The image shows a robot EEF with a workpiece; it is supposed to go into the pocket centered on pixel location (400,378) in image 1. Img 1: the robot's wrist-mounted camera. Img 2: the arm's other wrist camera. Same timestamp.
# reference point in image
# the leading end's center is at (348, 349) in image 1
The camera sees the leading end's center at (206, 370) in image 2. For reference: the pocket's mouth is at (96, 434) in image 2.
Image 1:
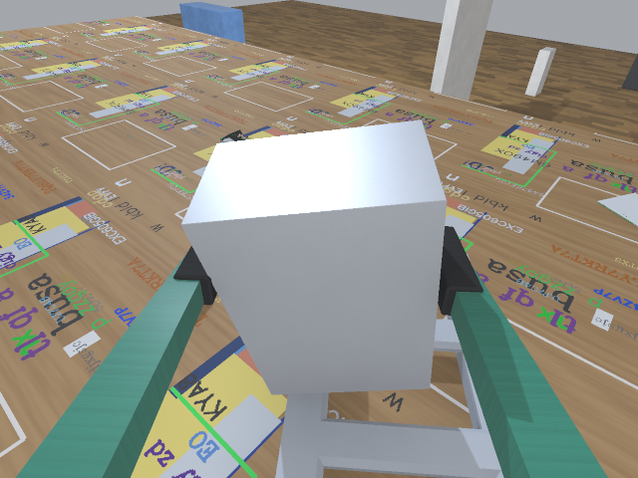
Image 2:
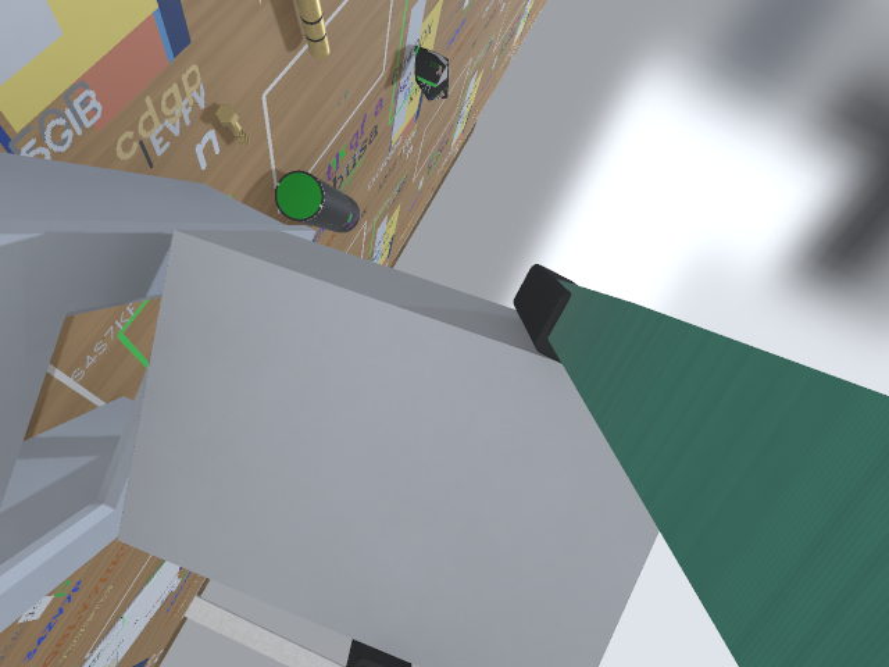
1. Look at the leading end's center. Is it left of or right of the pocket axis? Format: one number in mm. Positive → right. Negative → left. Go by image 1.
-19
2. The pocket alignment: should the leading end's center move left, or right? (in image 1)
right
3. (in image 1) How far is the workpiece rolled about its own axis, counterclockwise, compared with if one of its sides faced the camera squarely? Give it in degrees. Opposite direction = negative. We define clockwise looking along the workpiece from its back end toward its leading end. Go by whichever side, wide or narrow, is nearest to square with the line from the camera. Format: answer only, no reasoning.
-9
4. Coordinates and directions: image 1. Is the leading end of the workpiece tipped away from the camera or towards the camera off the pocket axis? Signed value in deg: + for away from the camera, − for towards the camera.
8
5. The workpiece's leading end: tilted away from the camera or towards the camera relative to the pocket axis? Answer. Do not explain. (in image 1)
away
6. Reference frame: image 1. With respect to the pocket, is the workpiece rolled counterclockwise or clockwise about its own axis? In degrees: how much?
counterclockwise, 2 degrees
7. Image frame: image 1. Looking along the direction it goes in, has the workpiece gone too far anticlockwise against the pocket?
Yes
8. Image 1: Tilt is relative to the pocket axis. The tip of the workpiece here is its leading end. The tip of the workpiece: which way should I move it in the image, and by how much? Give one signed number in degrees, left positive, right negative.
8°
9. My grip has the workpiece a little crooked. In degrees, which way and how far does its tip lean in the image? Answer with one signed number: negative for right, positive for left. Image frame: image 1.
-8°
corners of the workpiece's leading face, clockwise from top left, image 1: (281, 316), (416, 308), (429, 388), (271, 395)
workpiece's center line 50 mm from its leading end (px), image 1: (327, 242)
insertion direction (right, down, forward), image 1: [-0.03, 0.78, 0.62]
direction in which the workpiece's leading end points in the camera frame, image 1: [0.14, 0.71, 0.69]
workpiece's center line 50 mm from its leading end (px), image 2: (487, 475)
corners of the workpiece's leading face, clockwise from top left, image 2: (172, 229), (281, 230), (228, 462), (116, 540)
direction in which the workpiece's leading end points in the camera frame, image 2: [-0.94, -0.33, 0.11]
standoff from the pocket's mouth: 13 mm
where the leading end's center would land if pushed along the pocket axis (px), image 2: (137, 336)
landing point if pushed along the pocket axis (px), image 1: (346, 371)
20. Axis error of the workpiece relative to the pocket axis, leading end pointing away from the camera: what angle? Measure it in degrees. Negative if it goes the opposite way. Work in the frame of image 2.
10
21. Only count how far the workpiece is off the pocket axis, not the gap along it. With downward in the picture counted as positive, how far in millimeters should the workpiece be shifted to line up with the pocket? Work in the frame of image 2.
+17 mm
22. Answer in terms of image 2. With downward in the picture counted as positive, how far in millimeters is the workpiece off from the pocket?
-17 mm
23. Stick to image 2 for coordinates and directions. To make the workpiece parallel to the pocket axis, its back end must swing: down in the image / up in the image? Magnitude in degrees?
down, 5 degrees
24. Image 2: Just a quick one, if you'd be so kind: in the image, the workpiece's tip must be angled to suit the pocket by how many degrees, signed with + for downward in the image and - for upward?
-5°
